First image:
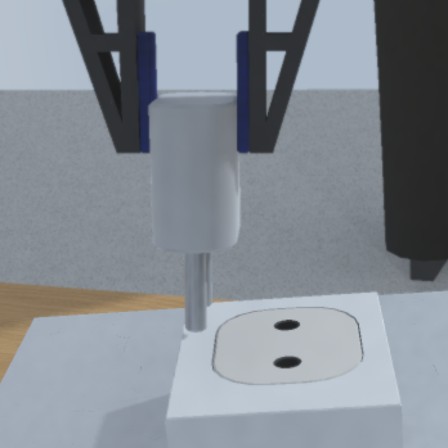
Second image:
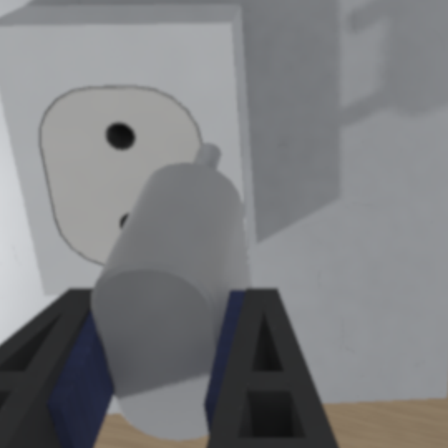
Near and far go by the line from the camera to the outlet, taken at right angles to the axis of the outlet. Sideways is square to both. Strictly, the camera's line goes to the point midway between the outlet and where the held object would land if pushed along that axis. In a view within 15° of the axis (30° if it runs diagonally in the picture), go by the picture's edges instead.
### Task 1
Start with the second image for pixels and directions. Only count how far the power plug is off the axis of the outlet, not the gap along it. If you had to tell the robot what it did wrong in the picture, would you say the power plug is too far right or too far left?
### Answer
I'd say it's too far right.
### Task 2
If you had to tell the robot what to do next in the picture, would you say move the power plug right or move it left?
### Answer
I'd say move it left.
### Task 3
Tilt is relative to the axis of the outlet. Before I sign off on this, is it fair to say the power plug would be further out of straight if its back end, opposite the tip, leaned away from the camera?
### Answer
Yes
